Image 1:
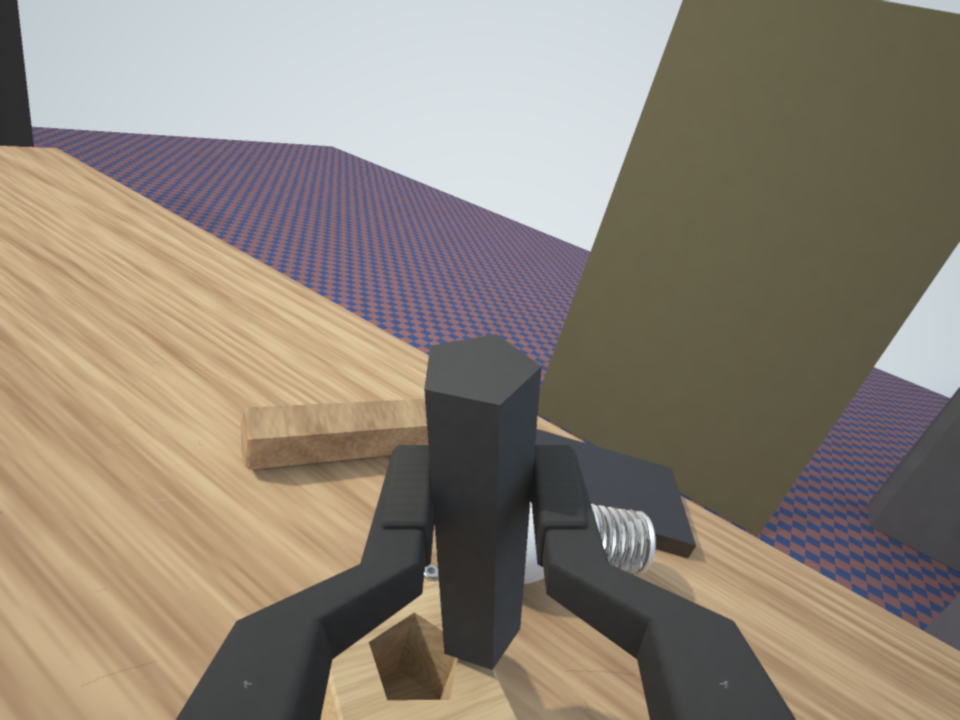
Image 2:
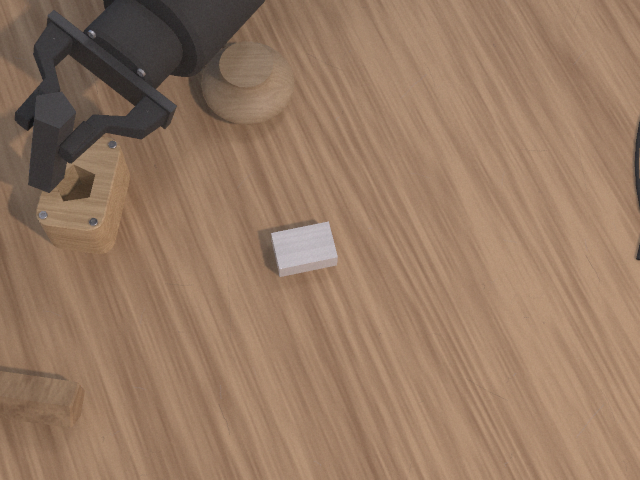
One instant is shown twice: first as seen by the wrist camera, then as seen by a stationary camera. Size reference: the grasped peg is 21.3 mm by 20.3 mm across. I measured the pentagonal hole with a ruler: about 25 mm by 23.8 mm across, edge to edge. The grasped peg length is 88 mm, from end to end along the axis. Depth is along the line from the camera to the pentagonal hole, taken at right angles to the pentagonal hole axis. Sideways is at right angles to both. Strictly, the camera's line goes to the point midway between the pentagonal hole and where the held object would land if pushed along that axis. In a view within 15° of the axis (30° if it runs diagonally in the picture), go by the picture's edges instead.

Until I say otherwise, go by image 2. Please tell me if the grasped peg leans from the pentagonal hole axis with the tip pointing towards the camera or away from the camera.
Away

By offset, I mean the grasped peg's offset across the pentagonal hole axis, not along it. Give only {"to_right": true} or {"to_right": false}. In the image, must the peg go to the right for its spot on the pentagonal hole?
{"to_right": true}

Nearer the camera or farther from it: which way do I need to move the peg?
Nearer the camera.

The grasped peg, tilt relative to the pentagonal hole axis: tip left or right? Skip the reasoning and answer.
Left

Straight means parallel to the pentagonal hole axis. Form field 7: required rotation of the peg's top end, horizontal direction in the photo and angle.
Left, 13.2°

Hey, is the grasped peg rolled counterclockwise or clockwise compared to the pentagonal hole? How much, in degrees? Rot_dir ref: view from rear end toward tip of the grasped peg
Clockwise, 26.1°

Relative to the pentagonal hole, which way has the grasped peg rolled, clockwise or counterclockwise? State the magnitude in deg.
Clockwise, 26.1°
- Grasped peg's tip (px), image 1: [479, 629]
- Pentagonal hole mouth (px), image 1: [416, 657]
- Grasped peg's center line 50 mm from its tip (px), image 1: [478, 507]
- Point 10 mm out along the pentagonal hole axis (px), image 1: [424, 633]
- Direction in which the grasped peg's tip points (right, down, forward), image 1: [0.00, 0.82, 0.58]
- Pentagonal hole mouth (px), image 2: [74, 183]
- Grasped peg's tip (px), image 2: [44, 176]
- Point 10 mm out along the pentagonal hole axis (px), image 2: [71, 176]
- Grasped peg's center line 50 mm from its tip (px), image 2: [49, 140]
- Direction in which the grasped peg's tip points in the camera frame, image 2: [-0.30, 0.33, 0.89]
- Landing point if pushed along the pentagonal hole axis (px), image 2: [46, 179]
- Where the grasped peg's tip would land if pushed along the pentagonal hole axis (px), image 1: [474, 639]

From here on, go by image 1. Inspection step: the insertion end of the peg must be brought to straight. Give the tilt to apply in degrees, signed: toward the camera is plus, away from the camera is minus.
11.4°

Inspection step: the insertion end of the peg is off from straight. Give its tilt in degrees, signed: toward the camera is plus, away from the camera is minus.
-11.4°
